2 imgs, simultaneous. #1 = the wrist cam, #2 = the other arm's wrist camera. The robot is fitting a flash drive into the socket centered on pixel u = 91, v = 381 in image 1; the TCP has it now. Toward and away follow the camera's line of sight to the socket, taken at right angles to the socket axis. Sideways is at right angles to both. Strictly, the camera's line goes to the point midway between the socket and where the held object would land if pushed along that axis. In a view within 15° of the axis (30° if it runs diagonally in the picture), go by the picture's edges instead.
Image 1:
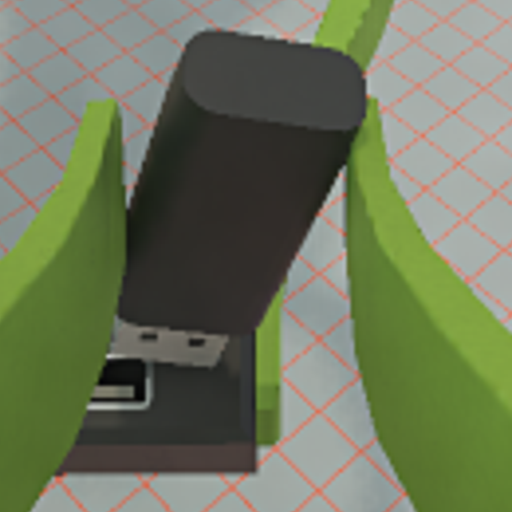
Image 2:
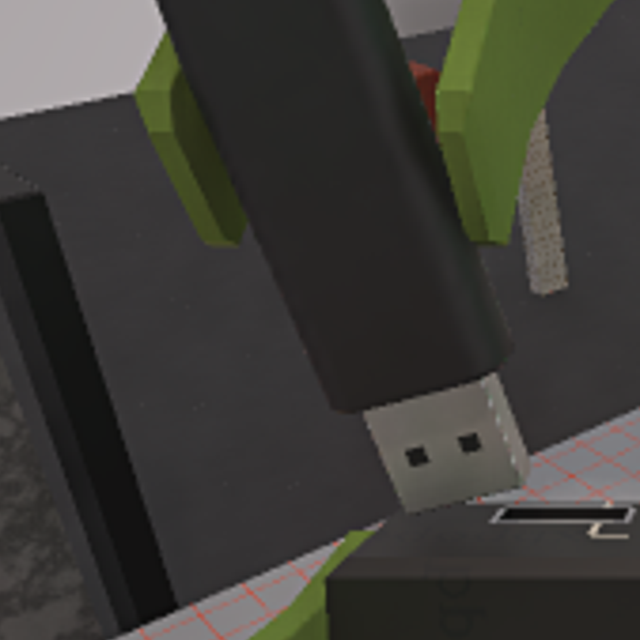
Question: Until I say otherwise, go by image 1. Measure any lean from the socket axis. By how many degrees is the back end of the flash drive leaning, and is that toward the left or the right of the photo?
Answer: 18°, toward the right.

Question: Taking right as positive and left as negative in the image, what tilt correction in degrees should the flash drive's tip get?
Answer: 18°

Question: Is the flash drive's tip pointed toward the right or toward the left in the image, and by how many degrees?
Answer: Toward the left, 18°

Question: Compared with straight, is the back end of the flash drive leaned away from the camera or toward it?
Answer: Away from the camera

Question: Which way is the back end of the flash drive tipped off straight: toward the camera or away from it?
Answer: The back end is tipped away from the camera.

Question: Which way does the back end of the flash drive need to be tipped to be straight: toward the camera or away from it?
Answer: The back end needs to be tipped toward the camera.

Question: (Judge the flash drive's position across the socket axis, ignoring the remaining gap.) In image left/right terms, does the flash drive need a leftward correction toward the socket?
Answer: Yes
